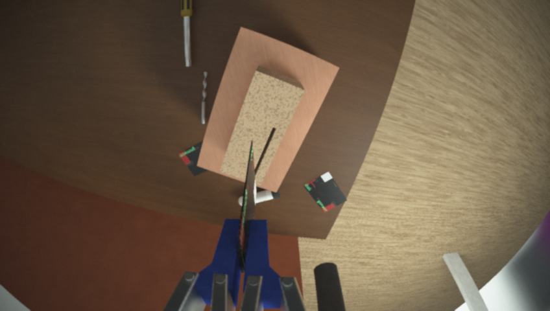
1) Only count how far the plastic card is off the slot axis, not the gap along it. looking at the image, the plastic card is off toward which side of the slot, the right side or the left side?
the left side

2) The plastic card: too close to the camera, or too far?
Too close

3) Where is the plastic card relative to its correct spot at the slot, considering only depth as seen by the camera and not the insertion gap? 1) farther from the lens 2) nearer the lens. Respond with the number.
2

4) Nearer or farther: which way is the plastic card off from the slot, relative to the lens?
Nearer

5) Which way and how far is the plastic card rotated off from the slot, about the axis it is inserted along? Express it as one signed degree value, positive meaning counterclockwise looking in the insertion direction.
+22.1°

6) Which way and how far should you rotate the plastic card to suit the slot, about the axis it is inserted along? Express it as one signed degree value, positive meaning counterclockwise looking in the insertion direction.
-22.1°

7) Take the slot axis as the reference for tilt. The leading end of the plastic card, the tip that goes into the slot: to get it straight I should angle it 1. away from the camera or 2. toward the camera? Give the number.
1
